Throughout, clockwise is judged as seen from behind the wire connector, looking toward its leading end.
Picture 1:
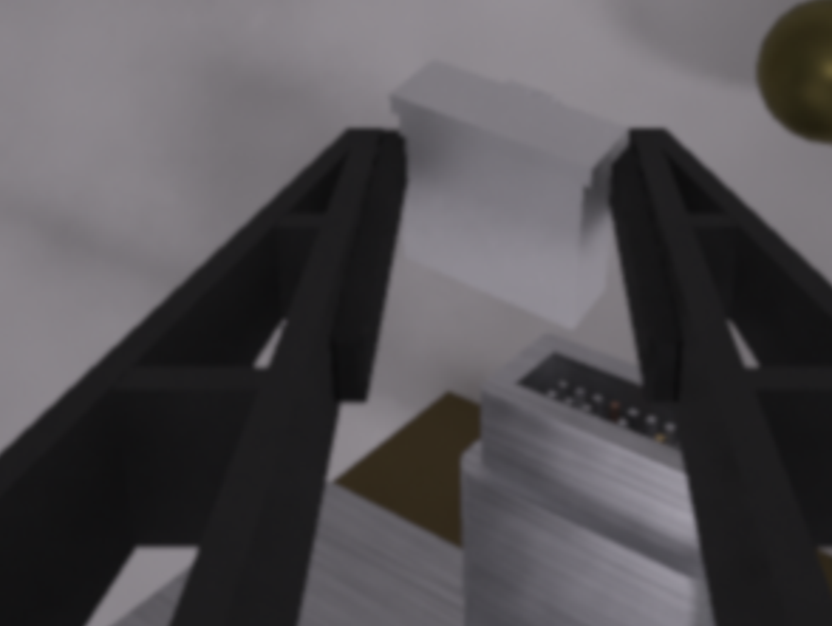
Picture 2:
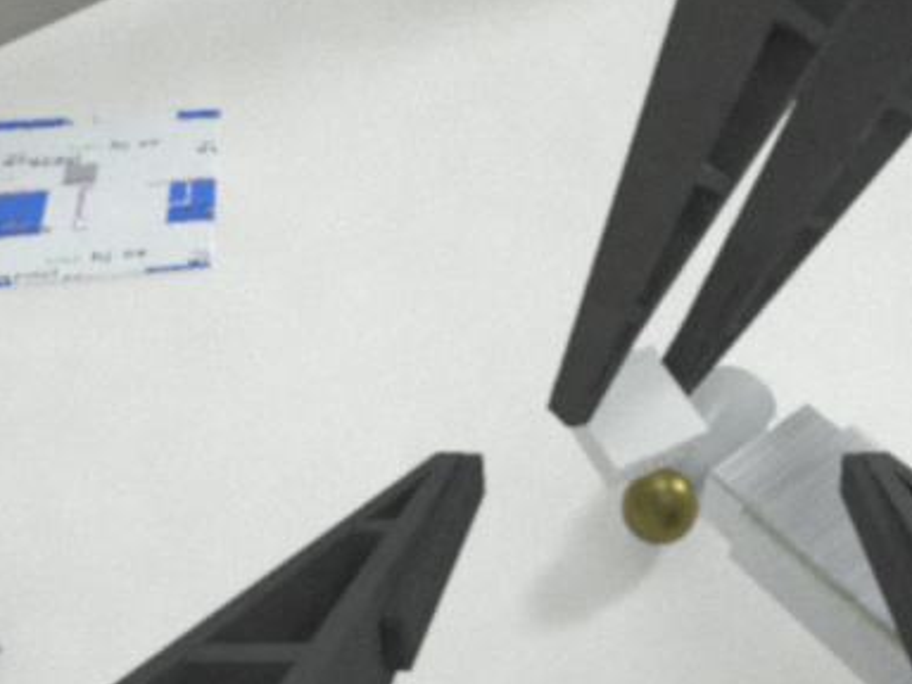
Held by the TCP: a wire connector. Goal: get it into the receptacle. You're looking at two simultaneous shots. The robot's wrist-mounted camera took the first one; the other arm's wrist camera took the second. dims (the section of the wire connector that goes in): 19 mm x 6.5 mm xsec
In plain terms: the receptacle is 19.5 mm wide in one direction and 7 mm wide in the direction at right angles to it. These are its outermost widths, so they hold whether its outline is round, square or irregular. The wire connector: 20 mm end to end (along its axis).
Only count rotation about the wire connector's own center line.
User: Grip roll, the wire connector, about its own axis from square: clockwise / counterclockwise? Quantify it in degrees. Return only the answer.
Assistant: clockwise, 31°
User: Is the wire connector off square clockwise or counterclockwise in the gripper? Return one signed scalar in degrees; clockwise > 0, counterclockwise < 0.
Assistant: 31
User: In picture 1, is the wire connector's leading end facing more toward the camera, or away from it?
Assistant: away
